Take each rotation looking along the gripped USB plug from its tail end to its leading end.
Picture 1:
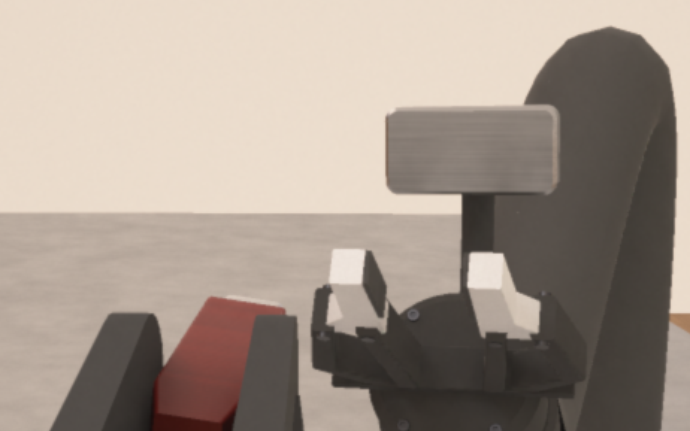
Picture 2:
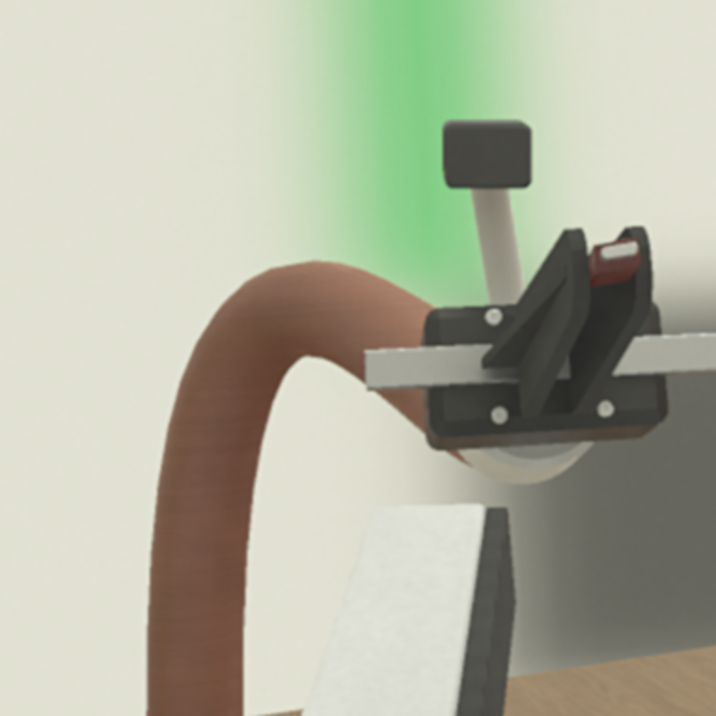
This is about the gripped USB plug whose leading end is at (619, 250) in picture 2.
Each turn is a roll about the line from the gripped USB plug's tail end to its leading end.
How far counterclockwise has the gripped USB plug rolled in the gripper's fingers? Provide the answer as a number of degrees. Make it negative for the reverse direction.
-7
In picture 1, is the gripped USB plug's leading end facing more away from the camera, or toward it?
away
